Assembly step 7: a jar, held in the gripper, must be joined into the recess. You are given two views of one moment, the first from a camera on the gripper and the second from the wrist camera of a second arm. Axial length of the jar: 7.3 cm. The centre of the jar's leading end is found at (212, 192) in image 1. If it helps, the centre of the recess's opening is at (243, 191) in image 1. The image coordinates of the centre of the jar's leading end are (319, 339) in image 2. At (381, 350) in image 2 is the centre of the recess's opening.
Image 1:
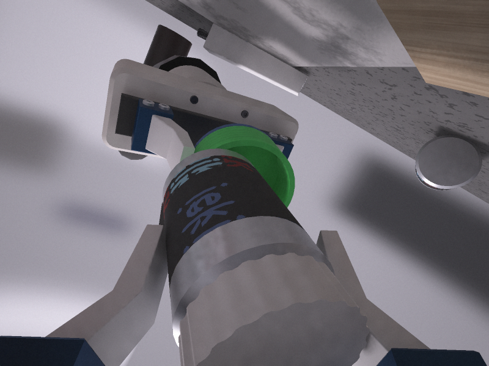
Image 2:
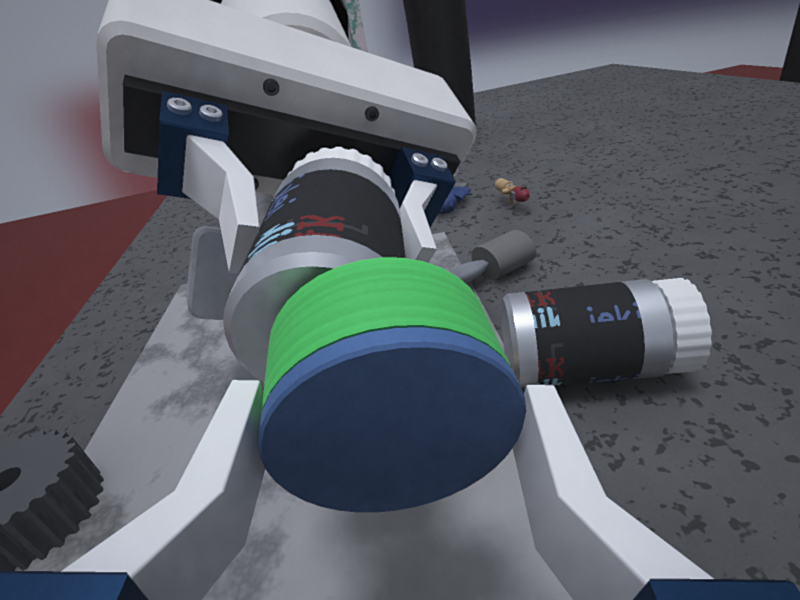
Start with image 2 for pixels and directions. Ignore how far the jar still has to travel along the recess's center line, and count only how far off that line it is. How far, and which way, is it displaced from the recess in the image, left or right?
13 mm left
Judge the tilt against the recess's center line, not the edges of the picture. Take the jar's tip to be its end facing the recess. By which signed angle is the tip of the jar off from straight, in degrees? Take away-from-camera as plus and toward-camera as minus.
-2°
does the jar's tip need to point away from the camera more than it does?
yes
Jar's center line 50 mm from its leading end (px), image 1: (249, 283)
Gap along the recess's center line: 2 mm
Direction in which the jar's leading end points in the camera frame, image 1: [-0.29, -0.45, 0.84]
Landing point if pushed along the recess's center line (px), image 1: (212, 190)
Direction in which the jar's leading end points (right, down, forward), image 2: [0.05, 0.58, -0.82]
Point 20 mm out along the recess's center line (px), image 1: (252, 217)
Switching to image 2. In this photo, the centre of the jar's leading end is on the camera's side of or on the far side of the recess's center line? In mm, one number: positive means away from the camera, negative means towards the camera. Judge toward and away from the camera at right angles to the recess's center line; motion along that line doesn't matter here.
-3
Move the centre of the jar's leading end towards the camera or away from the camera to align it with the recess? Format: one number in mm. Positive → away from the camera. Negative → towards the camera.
3
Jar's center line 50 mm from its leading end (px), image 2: (335, 233)
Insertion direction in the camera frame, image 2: [0.15, 0.60, -0.78]
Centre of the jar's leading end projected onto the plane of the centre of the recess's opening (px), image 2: (319, 346)
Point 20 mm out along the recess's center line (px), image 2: (372, 295)
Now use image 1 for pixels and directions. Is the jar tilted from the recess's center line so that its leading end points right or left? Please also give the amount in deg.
Left, 6°
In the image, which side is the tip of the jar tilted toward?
Left
